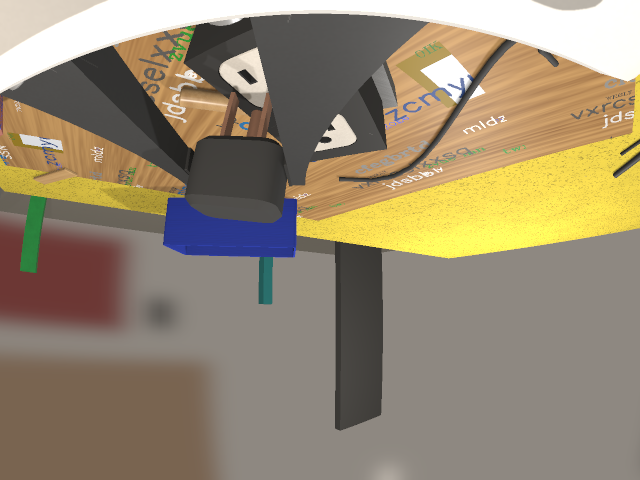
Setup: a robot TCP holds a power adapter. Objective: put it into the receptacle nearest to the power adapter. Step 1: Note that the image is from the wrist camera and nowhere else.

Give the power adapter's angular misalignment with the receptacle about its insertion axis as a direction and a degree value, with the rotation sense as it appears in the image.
clockwise 23.1 deg

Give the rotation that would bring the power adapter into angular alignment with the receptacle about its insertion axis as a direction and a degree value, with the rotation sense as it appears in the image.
anticlockwise 23.1 deg

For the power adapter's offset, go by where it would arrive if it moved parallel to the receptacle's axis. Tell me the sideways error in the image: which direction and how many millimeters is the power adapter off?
Left, 4.7 mm

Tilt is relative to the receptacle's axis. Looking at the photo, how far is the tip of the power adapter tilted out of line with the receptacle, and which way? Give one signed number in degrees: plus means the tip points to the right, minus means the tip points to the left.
5.5°

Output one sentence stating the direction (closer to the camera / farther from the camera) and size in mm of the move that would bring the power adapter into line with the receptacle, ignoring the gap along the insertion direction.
Move it 9.9 mm closer to the camera.

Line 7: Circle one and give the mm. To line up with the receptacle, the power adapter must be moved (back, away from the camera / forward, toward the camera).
Forward, toward the camera, 9.9 mm

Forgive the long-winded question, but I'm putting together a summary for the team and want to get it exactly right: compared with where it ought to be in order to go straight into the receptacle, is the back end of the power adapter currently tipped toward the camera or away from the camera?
Away

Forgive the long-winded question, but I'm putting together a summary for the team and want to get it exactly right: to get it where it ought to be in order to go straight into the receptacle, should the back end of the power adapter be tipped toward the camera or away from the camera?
Toward
